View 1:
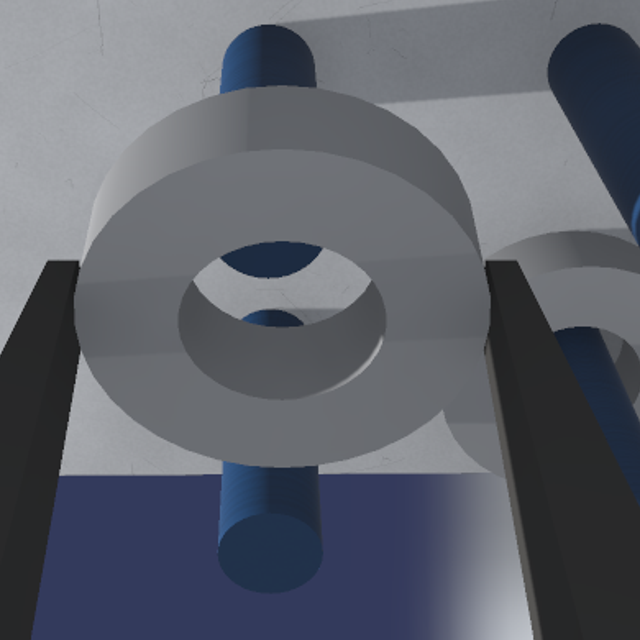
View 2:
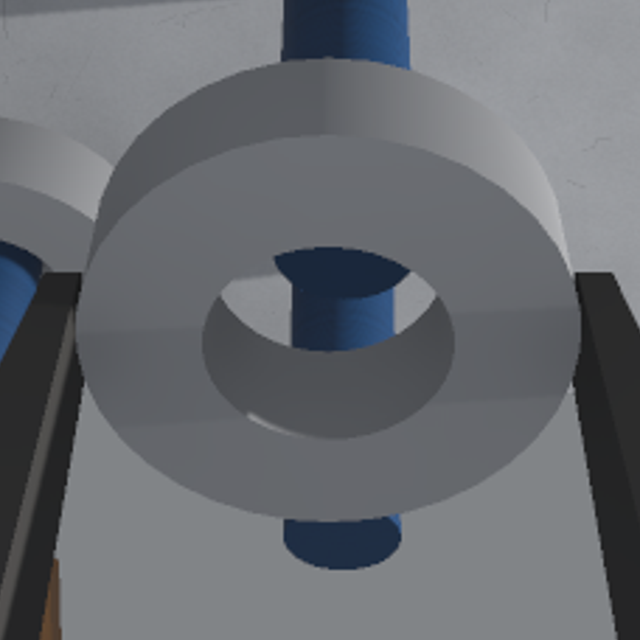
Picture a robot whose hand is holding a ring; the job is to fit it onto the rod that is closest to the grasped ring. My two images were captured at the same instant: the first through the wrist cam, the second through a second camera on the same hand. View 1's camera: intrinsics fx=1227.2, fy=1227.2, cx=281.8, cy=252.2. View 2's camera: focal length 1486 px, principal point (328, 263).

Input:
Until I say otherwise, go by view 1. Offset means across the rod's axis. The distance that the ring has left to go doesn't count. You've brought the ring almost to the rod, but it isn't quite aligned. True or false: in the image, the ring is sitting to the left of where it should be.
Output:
False
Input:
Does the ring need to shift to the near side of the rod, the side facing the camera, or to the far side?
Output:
near
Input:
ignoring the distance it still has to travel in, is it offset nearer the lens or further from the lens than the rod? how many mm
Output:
further from the lens, 2.4 mm
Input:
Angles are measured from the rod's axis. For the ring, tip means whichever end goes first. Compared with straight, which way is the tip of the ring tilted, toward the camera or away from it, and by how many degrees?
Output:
Toward the camera, 8.9°
